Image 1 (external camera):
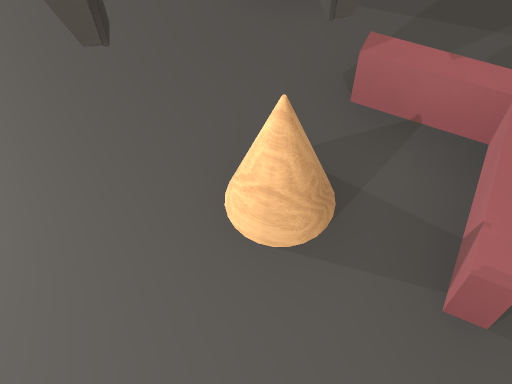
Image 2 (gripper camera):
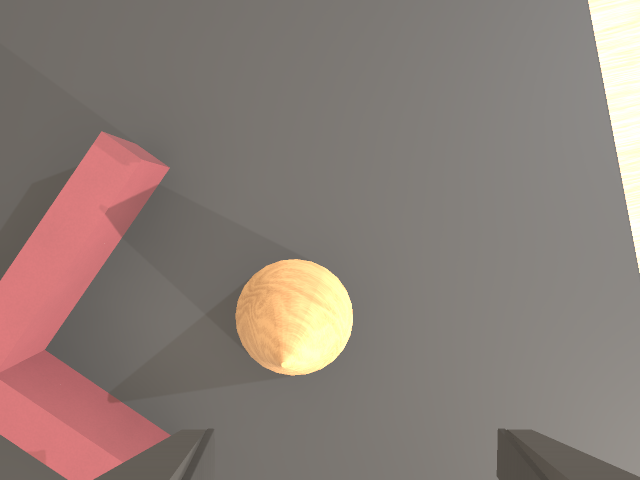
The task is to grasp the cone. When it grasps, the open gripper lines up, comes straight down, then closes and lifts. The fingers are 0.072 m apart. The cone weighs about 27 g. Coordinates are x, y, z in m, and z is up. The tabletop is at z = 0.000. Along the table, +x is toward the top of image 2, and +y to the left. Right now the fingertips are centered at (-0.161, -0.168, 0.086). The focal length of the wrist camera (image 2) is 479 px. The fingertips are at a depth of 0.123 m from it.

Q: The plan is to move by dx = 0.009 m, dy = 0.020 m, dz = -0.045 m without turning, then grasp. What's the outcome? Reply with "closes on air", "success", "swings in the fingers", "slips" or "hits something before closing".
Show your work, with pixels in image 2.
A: Open fingertips: (185, 361) and (392, 361)
Their height above the table: 0.041 m
Way in: clear.
The fingers overlap it by 0.022 m from their tips.
Width at the pads: 0.018 m
Once gripped, the pads press on it about 20° from head-on.
Weight: about 27 g
Center of mass: (292, 326), 0.004 m horizontally from the middle of where it's gripped
The pads can hold that.
Answer: success
